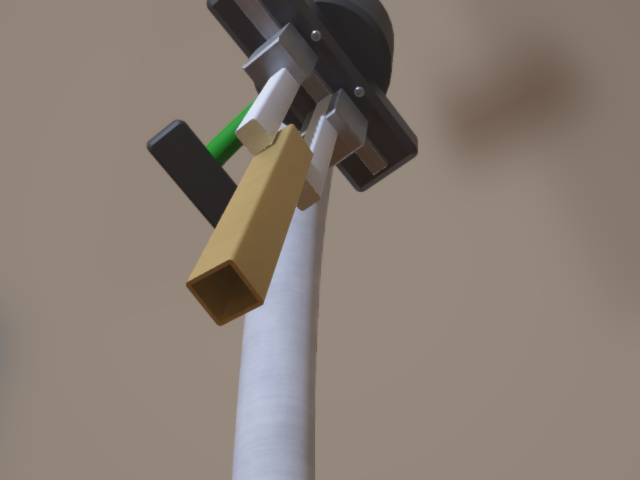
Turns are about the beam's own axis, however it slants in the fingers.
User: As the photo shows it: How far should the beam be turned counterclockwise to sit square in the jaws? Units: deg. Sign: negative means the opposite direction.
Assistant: 6
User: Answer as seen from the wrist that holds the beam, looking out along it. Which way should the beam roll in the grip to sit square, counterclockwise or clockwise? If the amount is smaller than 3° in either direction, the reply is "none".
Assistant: Clockwise
